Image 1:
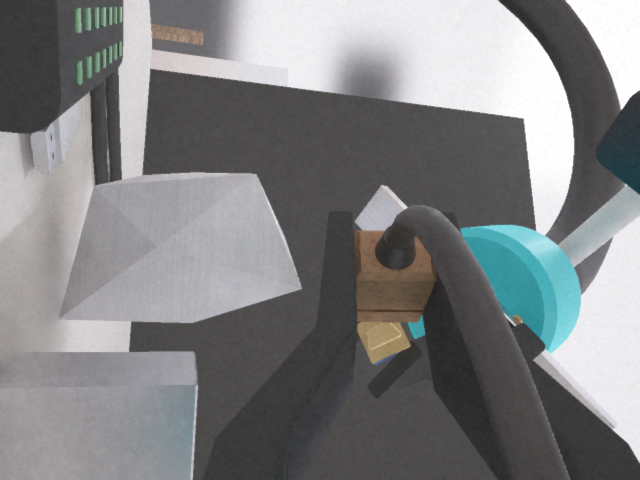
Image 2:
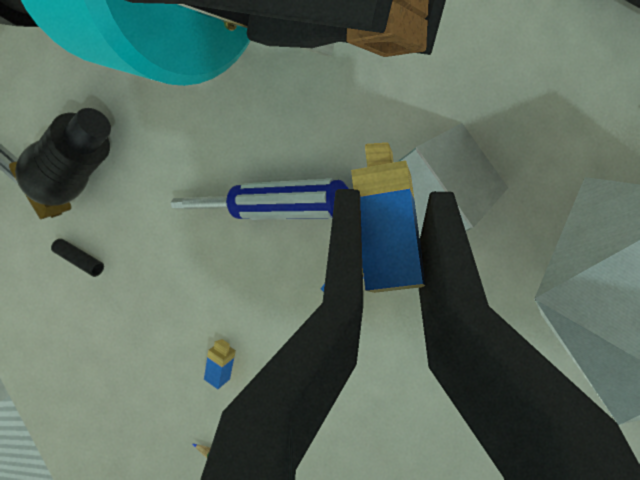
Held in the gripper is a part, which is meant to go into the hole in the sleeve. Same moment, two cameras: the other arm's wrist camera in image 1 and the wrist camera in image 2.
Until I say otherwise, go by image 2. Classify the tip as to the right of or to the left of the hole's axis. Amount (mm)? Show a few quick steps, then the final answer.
Tip at (379, 148), hole at (387, 47)
Gap along the axis ≈ 22.7 mm
Pushed straight in, it lands at (382, 45)
Its miss has a component of 4.3 px to the left
Scale that way ≈ 4.48 px/mm
Offset = 4.3 / 4.48 = 1.0 mm
=> Left, 1.0 mm
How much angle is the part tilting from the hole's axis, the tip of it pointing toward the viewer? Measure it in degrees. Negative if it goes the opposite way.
-15
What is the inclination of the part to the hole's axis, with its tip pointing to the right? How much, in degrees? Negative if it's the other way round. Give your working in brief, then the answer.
Tip at (379, 148)
30 mm back along its center line: (395, 279)
If it were straight, that would be at (374, 277)
The difference has a component of 20.8 px to the right
At about 4.44 px/mm, that's 20.8 / 4.44 = 4.7 mm
Its tail end leans asin(4.7 / 30) = 9° that way, so its tip points to the left
=> -9
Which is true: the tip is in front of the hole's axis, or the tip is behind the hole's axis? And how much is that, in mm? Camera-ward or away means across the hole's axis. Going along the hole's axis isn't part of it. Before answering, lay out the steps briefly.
Image 2: tip at (379, 148), hole at (387, 47)
Image 1: tip at (381, 333), hole at (383, 300)
Let g be the gap along the axis, d the offset away from image 2's camera, and s the offset to the right in image 2
s ≈ -1.0 mm
In image 2 it looks 21.7 mm out along the axis: 0.97 g + 0.24 d = 21.7
In image 1 it looks 1.7 mm across the axis (right is positive): -0.69 d - 0.72 s = 1.7
Solving: g = 22.7 mm, d = -1.4 mm
=> In front, 1.4 mm
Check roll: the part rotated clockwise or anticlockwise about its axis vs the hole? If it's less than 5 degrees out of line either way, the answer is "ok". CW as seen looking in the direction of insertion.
Clockwise
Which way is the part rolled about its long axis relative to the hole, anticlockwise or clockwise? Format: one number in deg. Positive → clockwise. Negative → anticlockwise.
23
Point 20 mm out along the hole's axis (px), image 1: (376, 329)
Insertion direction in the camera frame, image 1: [-0.01, -0.51, -0.86]
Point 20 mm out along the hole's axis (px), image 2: (383, 137)
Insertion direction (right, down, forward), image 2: [0.02, -0.99, -0.11]
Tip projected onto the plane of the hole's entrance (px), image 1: (390, 300)
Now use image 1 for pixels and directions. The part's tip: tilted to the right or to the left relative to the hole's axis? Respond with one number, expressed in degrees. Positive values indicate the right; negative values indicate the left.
-4
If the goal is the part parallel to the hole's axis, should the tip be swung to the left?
No
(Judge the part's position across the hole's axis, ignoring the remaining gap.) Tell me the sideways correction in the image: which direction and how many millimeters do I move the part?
Left, 1.7 mm
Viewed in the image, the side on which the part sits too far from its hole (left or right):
Right
